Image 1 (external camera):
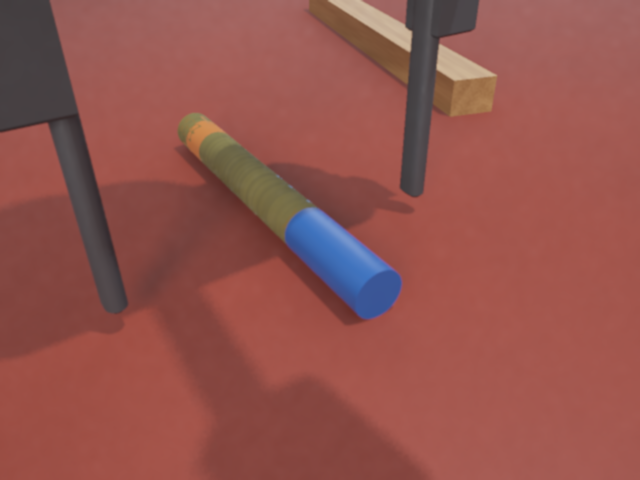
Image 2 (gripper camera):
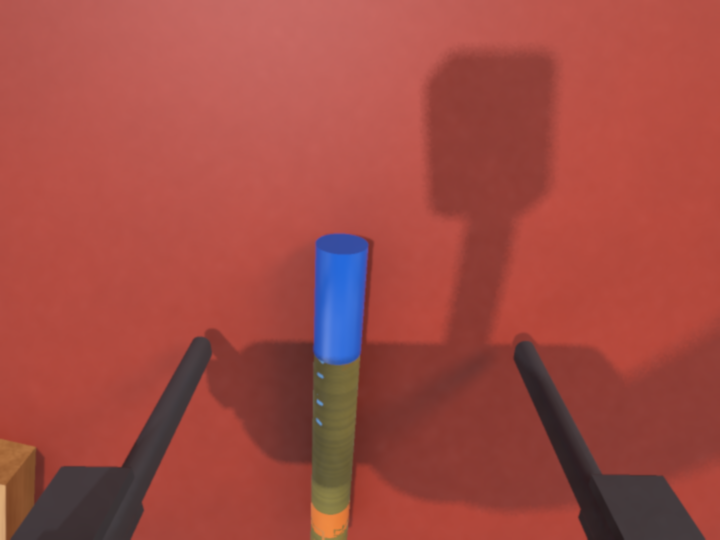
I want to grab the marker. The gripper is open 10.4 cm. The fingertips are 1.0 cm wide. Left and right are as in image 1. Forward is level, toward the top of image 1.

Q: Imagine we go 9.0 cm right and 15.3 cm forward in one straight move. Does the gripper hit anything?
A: Yes
